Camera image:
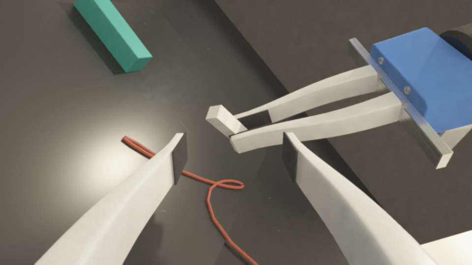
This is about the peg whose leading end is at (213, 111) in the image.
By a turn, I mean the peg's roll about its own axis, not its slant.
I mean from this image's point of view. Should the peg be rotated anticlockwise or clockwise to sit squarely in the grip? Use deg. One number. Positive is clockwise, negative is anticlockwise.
-26
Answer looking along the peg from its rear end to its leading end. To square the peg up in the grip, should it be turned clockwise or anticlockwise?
clockwise
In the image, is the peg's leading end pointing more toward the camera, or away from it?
toward
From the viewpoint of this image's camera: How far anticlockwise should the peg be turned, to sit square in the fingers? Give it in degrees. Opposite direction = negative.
26
